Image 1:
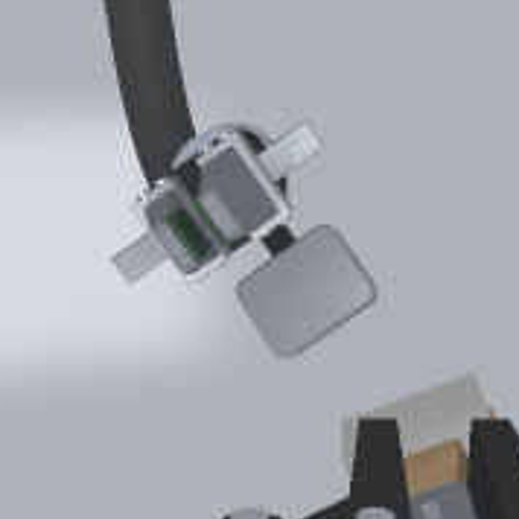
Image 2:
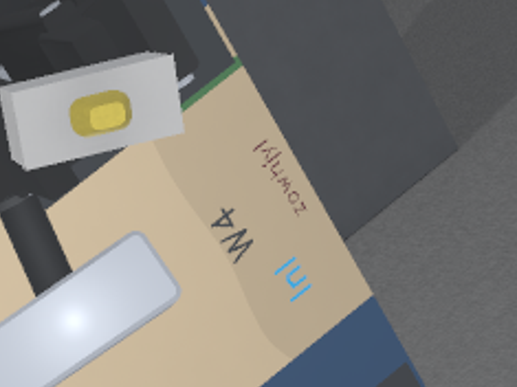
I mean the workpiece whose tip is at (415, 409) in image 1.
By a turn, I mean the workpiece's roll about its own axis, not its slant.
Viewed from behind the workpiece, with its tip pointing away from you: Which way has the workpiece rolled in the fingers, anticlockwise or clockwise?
anticlockwise
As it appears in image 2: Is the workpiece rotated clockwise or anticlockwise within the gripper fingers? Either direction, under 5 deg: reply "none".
clockwise
